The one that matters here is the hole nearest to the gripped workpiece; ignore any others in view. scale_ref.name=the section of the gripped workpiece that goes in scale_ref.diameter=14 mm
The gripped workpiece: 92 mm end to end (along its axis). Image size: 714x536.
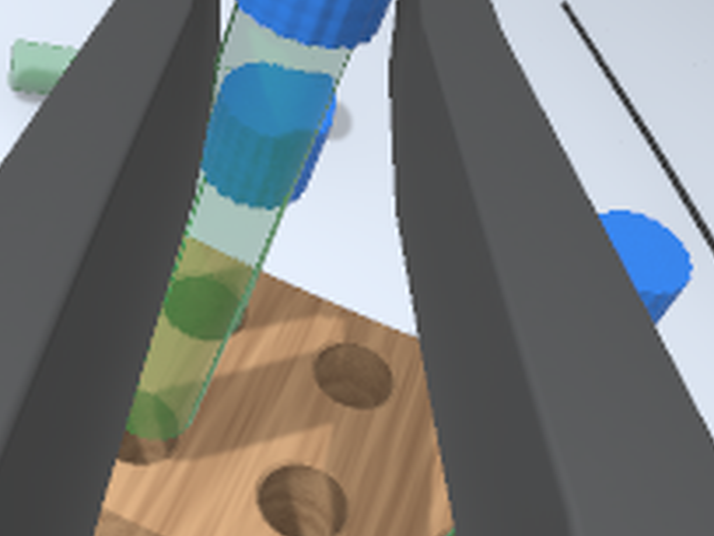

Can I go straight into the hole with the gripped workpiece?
Not yet. Tilt the gripped workpiece's upper end 4 degrees toward the viewer, pivoting on its tip. Move the gripped workpiece 0.12 cm to the left and 0.11 cm away from the viewer. Then push it straight in.
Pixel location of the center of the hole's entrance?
(135, 422)
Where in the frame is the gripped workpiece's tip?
(148, 405)
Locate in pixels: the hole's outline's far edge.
(146, 388)
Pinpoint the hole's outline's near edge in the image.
(123, 458)
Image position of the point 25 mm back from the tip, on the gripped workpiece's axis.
(186, 307)
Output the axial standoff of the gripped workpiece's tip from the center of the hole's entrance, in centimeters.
0.81
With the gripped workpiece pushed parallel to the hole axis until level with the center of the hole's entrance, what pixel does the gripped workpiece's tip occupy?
(140, 430)
